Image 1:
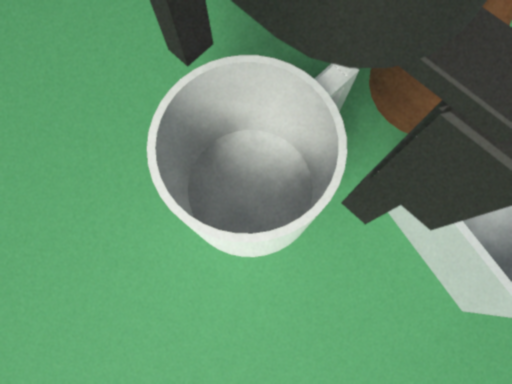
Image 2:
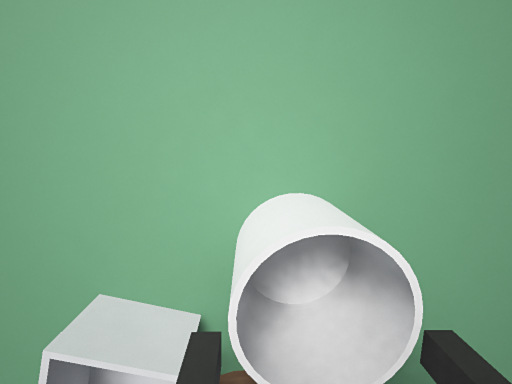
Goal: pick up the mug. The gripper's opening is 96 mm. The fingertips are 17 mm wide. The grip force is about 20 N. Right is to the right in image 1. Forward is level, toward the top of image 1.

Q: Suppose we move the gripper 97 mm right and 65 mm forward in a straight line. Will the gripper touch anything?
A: No.
